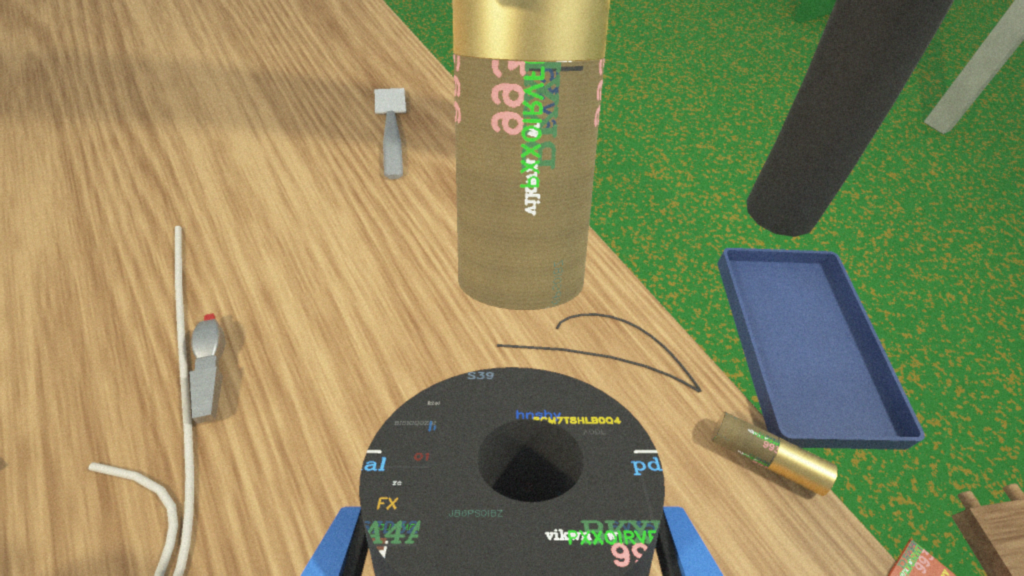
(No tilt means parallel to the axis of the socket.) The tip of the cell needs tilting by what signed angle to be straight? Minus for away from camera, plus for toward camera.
-4°
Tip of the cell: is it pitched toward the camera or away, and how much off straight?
Toward, 4°
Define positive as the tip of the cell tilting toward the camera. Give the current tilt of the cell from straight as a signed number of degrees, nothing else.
4
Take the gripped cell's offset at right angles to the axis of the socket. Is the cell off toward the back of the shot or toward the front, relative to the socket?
Toward the back
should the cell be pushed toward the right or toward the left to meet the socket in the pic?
toward the right
